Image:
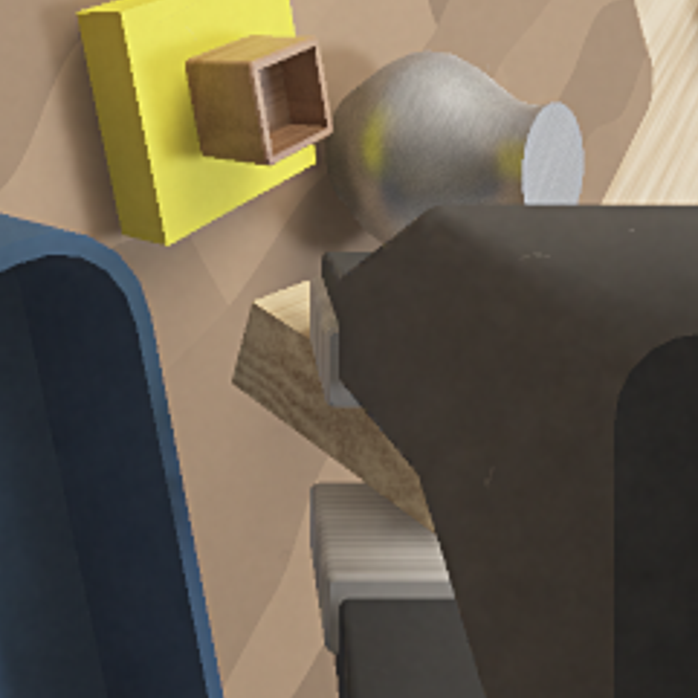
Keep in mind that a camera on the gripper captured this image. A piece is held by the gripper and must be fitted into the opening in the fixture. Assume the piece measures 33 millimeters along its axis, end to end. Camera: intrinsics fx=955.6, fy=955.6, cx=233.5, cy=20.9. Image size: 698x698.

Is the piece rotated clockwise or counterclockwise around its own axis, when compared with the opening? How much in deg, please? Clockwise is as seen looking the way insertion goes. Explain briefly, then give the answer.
Across its tip, its midline runs from (259, 369) to (280, 290)
Matched to the opening, that would run from (266, 365) to (273, 294)
So it's rolled about 14° clockwise
Answer: Clockwise, 14 deg
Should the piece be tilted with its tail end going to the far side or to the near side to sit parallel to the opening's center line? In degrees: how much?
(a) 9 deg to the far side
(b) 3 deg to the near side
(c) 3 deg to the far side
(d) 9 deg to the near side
d
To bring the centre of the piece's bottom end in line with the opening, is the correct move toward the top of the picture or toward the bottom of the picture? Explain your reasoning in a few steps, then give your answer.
Tip at (269, 330), opening at (294, 99)
Gap along the axis ≈ 10.3 mm
Pushed straight in, it lands at (215, 313)
Its miss has a component of 224.4 px toward the bottom of the picture
Scale that way ≈ 6.97 px/mm
Offset = 224.4 / 6.97 = 32.2 mm
Answer: Up
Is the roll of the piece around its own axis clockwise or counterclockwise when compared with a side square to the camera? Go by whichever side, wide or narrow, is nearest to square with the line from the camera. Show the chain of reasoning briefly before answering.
Across its tip, its midline runs from (259, 369) to (280, 290)
Square to the camera, that would run from (245, 370) to (293, 291)
So it's rolled about 33° counterclockwise
Answer: Counterclockwise
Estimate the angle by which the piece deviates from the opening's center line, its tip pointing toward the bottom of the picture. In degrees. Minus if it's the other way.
-16
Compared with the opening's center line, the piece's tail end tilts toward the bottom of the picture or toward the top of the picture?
Down
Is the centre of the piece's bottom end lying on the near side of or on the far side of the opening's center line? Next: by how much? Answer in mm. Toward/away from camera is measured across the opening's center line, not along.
Near side, 9.1 mm
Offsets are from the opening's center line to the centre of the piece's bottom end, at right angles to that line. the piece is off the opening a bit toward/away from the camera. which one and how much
toward, 9.1 mm
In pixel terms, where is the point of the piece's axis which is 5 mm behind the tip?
(299, 350)
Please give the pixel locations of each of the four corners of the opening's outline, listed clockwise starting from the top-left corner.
(258, 69), (314, 45), (328, 127), (273, 156)
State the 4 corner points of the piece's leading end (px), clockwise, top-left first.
(252, 301), (306, 281), (285, 357), (231, 382)
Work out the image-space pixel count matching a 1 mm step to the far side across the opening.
4.4
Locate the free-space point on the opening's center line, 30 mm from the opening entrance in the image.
(469, 113)
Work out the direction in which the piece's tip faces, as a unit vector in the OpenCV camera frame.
[-0.73, -0.31, 0.61]
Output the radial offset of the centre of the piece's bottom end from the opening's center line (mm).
33.5 mm
